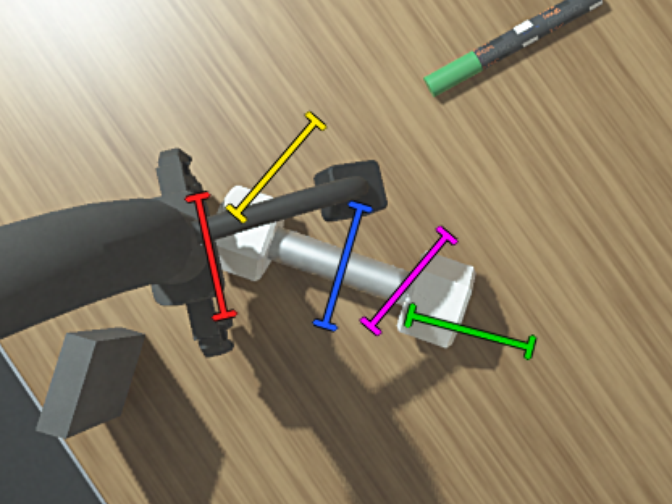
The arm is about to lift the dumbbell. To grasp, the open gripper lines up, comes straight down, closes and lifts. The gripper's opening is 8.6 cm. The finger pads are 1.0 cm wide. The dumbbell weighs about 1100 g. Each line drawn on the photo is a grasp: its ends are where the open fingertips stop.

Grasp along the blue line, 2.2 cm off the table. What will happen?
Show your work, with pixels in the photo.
Open fingertips: (325, 325) and (360, 206)
Way in: clear.
The fingers overlap it by 1.6 cm from their tips.
Width at the pads: 2.4 cm
Once gripped, the pads press on it head-on.
Weight: about 1100 g
Center of mass: (341, 266), 0.1 cm horizontally from the middle of where it's gripped
The pads can hold that.
Answer: It's held firmly, and lifts cleanly.
